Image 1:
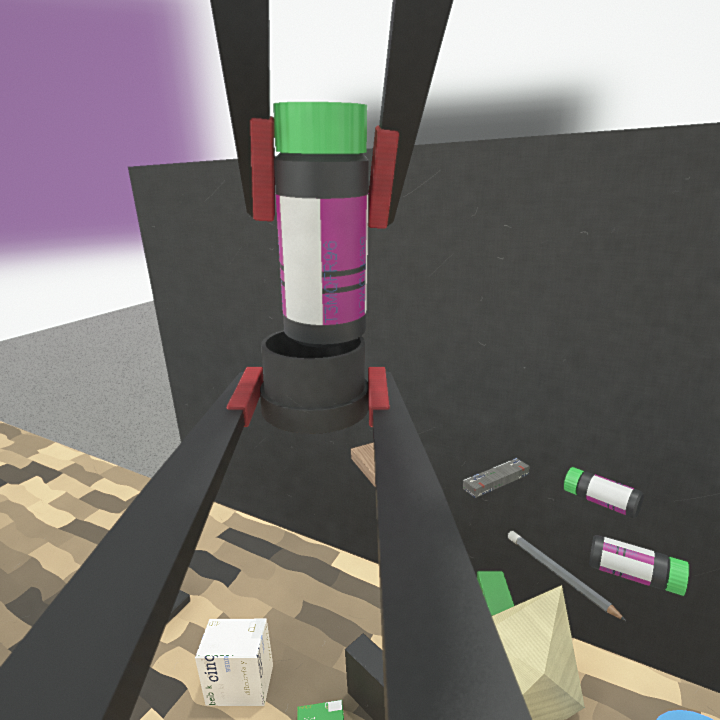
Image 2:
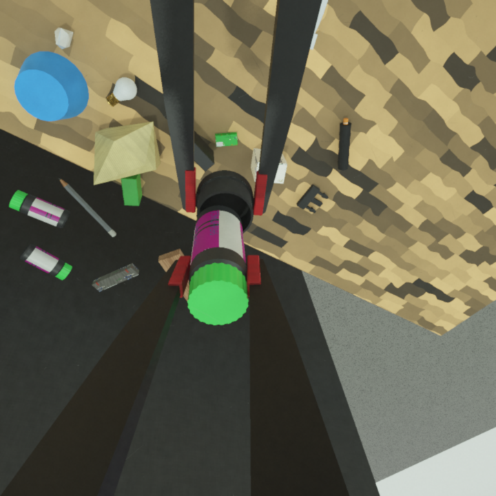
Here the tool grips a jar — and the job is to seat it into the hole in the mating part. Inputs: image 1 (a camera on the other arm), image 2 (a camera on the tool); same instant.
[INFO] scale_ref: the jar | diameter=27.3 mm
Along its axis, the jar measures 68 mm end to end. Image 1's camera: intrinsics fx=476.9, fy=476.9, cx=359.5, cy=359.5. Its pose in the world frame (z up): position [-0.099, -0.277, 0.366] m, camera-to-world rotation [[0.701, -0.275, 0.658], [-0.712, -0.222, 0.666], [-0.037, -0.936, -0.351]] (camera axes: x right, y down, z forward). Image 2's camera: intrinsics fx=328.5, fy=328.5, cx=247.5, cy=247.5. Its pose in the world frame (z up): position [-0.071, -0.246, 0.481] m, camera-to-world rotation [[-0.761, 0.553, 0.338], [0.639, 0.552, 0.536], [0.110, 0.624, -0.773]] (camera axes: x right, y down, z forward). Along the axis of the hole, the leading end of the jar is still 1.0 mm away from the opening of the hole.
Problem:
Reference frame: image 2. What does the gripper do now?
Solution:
Tilt the jar's tail end 4° further from the camera, pivoting on its leading end. Move the jar 3.8 mm to the right and 5.1 mm nearer to the camera. Then slide it straight in.
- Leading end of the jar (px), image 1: [325, 333]
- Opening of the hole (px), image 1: [313, 341]
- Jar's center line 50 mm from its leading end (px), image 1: [321, 174]
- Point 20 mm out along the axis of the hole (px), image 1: [311, 280]
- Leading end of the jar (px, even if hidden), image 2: [218, 224]
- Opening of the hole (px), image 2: [225, 216]
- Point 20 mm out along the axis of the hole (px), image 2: [225, 236]
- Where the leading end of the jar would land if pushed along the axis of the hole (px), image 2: [218, 223]
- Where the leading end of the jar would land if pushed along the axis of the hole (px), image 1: [325, 336]

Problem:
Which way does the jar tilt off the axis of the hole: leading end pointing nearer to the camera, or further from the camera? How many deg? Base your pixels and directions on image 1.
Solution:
Further, 4°

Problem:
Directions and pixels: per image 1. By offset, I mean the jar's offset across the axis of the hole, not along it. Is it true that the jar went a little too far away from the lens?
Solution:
Yes

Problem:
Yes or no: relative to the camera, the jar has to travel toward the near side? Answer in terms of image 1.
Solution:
Yes
